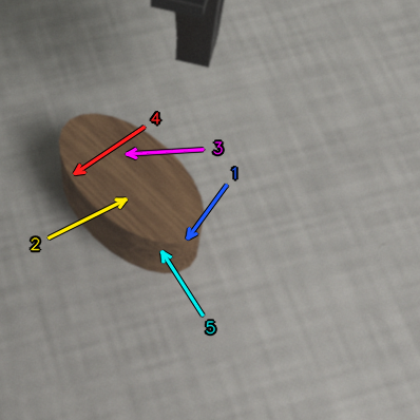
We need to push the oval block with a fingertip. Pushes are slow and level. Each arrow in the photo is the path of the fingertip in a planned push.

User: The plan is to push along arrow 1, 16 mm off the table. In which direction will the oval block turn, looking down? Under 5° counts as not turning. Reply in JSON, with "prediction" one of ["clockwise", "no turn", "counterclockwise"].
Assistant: {"prediction": "clockwise"}
